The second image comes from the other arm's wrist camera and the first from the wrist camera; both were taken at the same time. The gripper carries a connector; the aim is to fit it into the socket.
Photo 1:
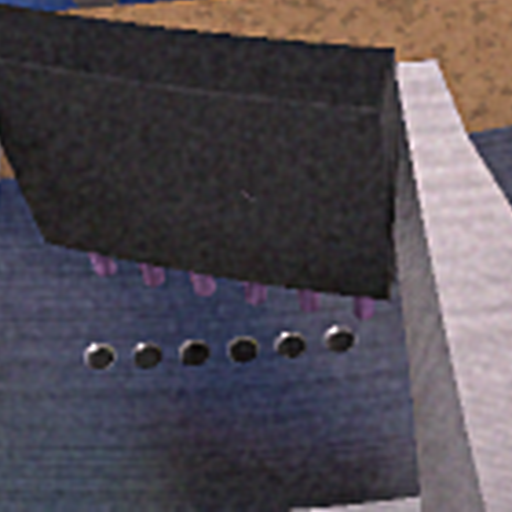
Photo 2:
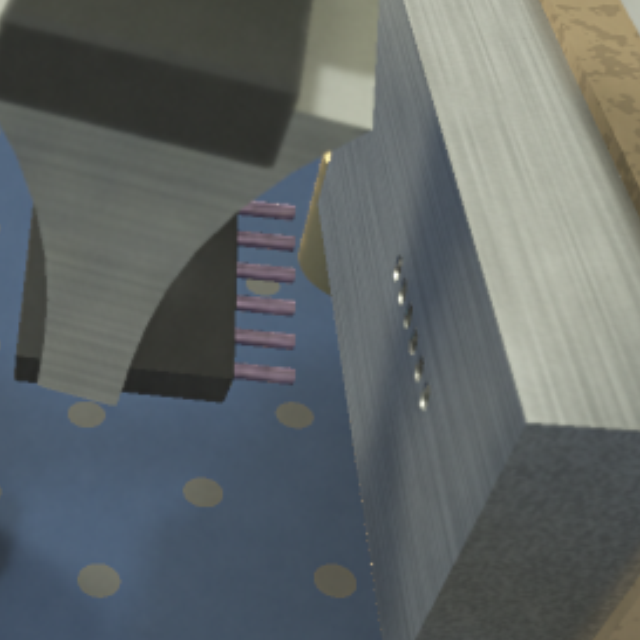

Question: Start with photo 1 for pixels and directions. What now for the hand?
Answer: Tilt the connector's back end 2.9° farther from the camera, pivoting on its leading end. Roll it 17.2° counterclockwise, as seen from its back end. Move the connector 2.6 mm left and 2.7 mm farther from the camera. Then guide it straight in.
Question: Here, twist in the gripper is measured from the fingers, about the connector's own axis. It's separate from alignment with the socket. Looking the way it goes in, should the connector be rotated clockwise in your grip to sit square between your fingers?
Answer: No
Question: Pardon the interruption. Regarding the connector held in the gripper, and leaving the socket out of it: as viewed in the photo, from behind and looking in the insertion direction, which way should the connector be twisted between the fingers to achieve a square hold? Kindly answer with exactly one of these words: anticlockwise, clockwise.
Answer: anticlockwise
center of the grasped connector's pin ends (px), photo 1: (230, 292)
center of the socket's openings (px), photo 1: (218, 351)
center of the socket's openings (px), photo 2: (410, 328)
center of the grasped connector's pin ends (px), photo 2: (293, 292)
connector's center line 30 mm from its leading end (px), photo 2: (63, 267)
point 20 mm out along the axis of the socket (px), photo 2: (254, 317)
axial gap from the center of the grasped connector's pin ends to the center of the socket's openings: 15.2 mm
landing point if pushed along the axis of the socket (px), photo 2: (412, 300)
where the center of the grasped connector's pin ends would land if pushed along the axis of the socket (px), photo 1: (248, 365)
